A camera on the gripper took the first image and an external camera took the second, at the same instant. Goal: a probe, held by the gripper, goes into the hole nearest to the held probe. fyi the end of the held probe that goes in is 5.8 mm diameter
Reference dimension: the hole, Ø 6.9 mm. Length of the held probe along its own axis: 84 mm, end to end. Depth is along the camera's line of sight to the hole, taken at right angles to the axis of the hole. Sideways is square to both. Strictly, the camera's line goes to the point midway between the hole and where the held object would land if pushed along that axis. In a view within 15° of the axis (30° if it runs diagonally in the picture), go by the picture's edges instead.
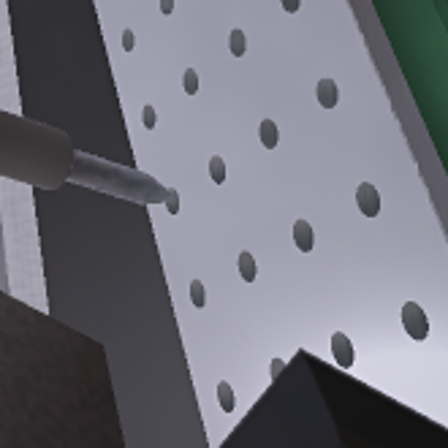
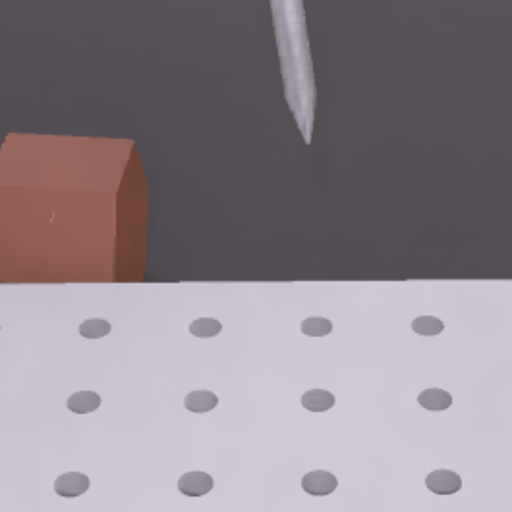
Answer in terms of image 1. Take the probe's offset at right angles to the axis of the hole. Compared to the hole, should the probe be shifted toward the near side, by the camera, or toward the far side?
Toward the near side, 1.3 mm.
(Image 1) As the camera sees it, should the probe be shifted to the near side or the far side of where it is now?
the near side
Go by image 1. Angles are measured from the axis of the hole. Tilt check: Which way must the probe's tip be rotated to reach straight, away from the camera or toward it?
The tip must be rotated 14° toward the camera.
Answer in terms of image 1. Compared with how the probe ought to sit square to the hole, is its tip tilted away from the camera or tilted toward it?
Away from the camera
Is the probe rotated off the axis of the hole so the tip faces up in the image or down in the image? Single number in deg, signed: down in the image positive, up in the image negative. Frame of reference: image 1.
13
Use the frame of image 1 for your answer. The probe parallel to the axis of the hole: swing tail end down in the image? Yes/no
yes
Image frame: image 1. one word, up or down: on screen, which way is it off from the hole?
up
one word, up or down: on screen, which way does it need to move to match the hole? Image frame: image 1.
down
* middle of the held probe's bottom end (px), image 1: (176, 199)
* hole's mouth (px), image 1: (368, 199)
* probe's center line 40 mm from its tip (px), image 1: (16, 147)
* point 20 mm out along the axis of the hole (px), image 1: (287, 202)
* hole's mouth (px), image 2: (316, 326)
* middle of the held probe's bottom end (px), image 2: (308, 143)
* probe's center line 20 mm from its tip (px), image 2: (291, 35)
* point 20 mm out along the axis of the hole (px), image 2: (316, 248)
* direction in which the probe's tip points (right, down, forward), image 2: [0.16, 0.88, 0.44]
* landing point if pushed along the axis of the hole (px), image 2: (308, 329)
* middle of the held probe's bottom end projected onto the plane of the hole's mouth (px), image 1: (362, 193)
